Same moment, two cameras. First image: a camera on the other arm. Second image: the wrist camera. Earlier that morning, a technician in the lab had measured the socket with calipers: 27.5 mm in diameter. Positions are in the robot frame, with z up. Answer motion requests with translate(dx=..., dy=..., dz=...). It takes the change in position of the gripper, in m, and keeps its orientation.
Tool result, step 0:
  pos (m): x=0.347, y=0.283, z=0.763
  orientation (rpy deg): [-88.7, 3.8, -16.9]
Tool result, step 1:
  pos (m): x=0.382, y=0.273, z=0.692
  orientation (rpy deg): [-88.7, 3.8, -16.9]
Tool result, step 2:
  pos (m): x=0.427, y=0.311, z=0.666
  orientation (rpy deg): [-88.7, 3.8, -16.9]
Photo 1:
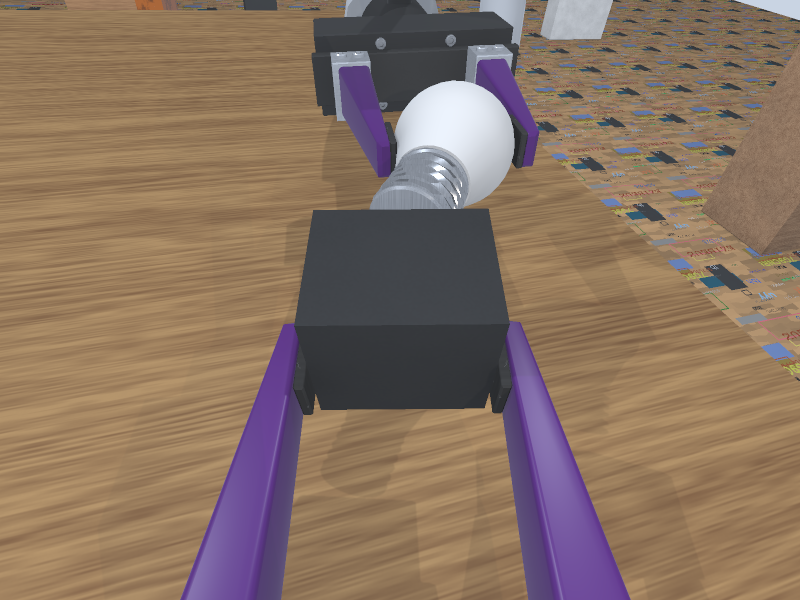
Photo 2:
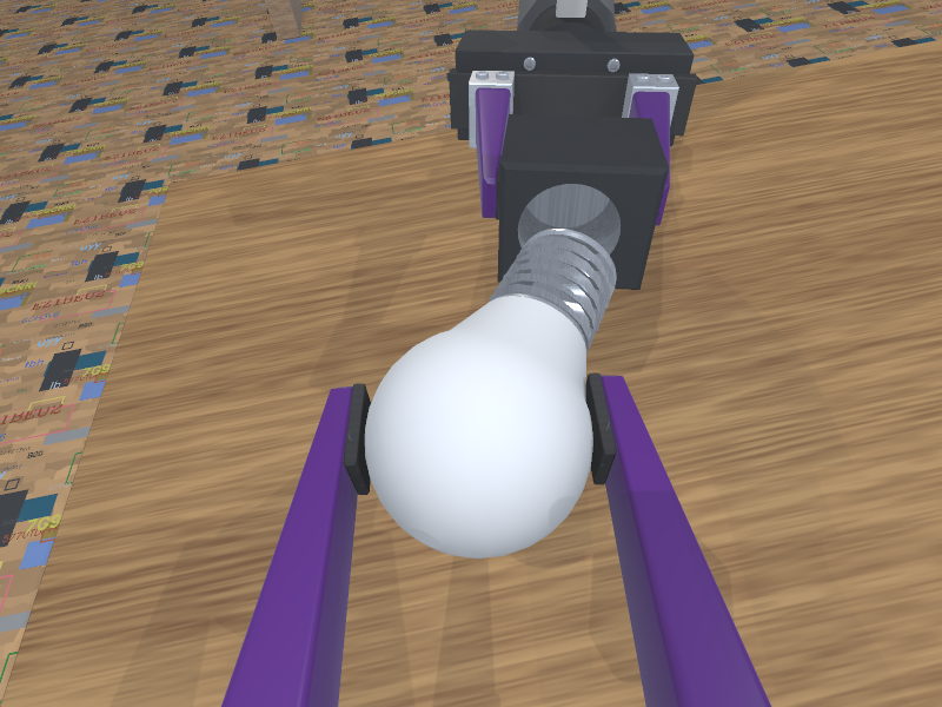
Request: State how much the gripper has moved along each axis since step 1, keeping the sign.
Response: x=0.045, y=0.038, z=-0.026
